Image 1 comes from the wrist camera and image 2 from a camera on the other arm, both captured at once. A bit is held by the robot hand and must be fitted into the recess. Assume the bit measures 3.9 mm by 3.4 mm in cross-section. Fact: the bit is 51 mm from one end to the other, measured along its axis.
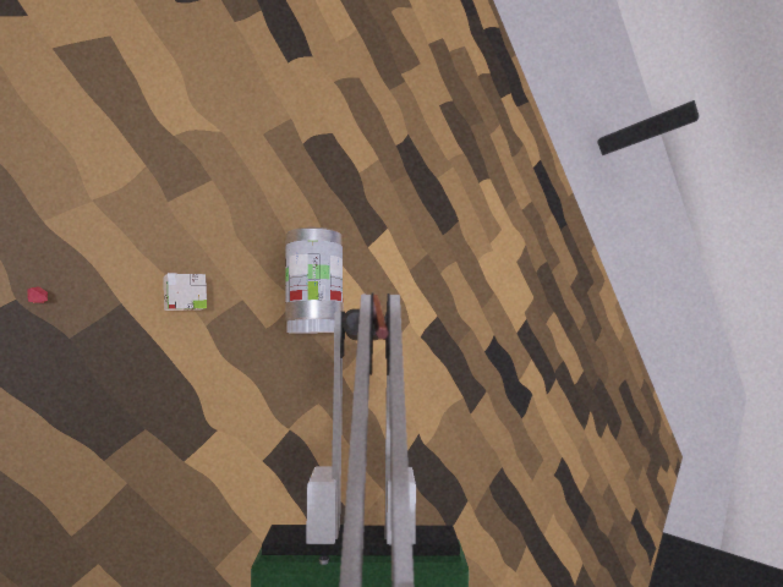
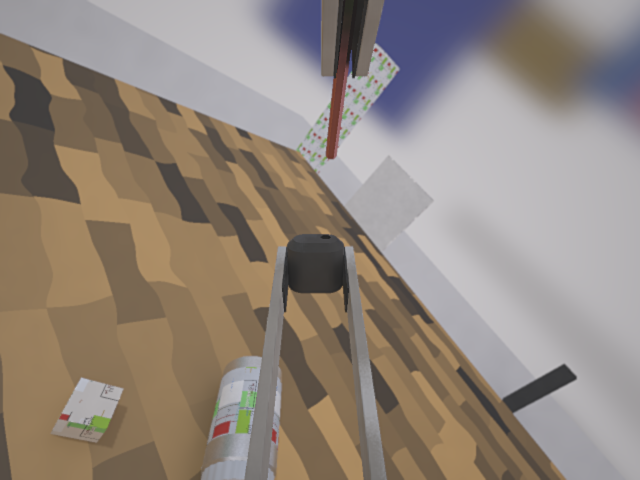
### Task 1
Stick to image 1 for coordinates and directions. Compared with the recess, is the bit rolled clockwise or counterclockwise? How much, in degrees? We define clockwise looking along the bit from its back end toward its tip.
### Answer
Unclear from this view: probably between 11° clockwise and 25° counterclockwise. I'd look again from closer, or from another side.
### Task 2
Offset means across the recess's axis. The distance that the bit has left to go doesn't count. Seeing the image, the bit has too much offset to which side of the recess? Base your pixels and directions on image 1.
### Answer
The right
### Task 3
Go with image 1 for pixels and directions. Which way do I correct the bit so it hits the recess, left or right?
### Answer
left
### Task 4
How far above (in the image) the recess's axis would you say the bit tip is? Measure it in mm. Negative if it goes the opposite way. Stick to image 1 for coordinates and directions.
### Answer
2.5
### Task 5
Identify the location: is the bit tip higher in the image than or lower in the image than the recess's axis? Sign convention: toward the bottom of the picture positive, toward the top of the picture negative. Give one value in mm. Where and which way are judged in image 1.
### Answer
-2.5
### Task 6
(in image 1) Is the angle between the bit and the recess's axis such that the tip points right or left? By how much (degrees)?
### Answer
3° left
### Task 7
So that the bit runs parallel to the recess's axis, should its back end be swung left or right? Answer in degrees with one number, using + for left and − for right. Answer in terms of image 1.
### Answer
3
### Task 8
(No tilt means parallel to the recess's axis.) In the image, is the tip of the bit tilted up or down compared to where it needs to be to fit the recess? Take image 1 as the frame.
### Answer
up
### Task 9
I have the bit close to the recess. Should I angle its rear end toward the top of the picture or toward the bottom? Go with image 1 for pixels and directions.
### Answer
Top
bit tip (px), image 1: (374, 298)
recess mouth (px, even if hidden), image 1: (371, 318)
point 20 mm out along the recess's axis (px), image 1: (371, 309)
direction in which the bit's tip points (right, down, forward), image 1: [-0.07, -0.20, 0.98]
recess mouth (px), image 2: (325, 237)
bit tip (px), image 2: (330, 156)
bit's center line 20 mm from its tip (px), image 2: (337, 100)
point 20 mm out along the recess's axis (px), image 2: (326, 184)
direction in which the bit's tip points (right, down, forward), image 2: [-0.06, 0.62, 0.78]
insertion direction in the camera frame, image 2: [0.00, 0.90, 0.43]
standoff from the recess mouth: 29.1 mm
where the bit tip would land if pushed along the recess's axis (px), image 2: (329, 234)
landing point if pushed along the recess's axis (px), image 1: (374, 313)
